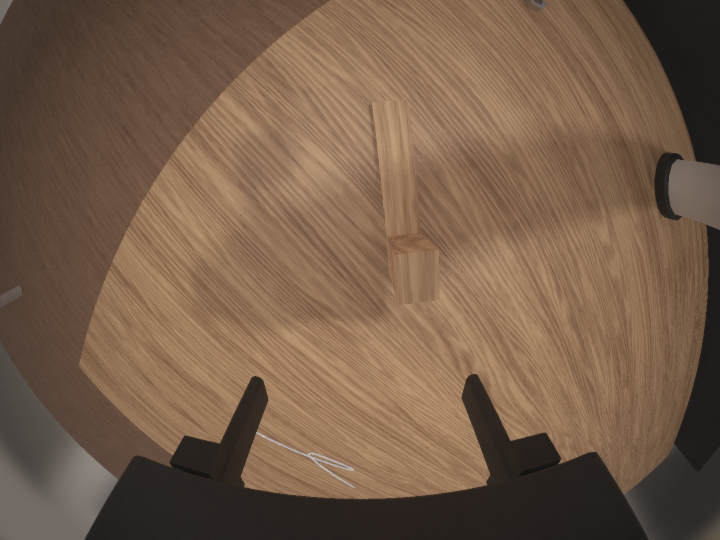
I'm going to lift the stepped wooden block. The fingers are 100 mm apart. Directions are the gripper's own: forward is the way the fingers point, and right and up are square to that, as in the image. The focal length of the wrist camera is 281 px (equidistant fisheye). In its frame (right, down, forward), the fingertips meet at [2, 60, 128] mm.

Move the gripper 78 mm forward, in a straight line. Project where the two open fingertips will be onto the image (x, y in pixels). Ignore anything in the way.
[296, 318] and [431, 317]

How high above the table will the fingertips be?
48 mm

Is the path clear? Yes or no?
Yes

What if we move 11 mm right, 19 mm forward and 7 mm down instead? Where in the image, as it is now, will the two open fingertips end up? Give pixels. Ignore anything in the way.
[296, 379] and [469, 374]

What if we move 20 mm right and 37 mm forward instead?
[315, 351] and [476, 345]
